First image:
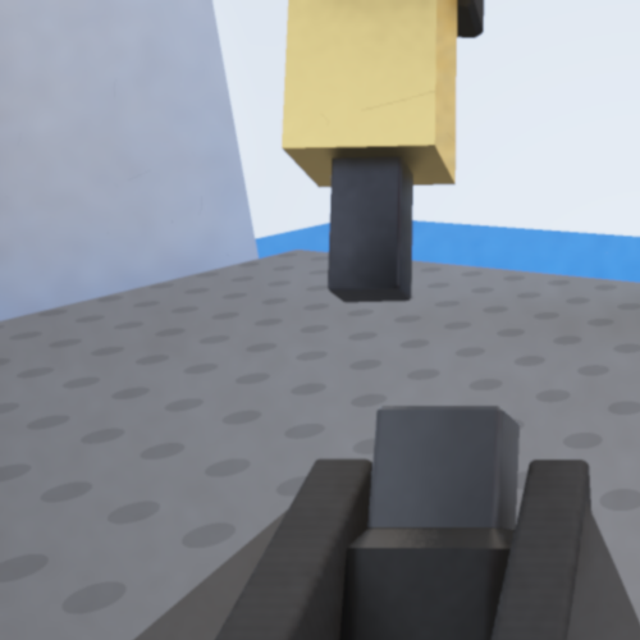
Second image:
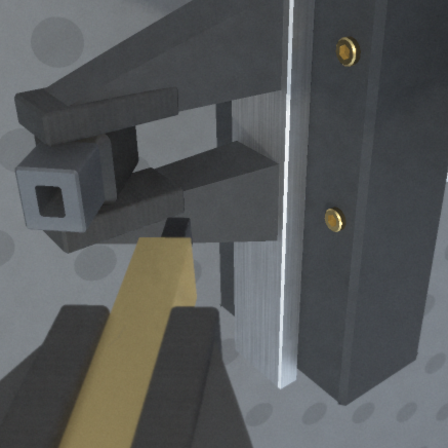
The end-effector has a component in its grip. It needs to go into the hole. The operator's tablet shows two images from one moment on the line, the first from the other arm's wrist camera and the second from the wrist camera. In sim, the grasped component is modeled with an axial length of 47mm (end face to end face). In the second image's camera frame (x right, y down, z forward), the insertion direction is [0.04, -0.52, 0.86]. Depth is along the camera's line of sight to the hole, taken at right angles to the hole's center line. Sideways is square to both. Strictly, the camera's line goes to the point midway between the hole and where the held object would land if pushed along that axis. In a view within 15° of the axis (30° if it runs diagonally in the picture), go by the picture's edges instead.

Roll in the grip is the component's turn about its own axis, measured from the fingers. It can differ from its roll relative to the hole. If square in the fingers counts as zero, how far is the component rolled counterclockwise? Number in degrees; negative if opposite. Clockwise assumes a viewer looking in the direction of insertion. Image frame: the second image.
0
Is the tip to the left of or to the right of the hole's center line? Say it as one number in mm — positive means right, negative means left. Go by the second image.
18.2
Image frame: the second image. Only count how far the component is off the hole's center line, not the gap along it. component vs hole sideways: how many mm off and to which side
18.2 mm, right
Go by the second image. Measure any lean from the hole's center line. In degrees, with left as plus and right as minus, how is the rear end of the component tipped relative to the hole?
-3°
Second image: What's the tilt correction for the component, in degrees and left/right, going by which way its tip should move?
3° right
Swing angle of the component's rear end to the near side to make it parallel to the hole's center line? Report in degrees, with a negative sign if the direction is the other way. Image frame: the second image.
1
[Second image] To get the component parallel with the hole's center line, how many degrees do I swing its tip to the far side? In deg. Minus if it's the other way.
1
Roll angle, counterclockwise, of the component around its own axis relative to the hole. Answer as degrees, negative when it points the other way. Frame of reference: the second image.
2
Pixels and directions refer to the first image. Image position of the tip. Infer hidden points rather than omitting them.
(370, 295)
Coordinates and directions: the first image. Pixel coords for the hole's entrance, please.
(452, 413)
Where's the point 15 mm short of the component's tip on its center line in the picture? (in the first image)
(375, 89)
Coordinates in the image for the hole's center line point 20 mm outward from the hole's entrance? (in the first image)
(463, 205)
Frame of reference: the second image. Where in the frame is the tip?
(180, 230)
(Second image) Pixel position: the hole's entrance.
(50, 201)
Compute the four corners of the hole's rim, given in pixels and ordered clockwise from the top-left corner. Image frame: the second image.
(34, 185), (60, 186), (66, 218), (40, 216)
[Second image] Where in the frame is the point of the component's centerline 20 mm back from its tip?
(153, 321)
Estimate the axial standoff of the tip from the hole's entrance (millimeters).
4.7
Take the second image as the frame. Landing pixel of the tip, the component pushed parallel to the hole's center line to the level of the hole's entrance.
(186, 214)
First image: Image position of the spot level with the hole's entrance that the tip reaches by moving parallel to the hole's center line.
(365, 363)
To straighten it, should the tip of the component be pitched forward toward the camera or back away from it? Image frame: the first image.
The tip should be pitched forward toward the camera.
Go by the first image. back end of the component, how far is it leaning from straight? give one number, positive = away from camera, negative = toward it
-2°
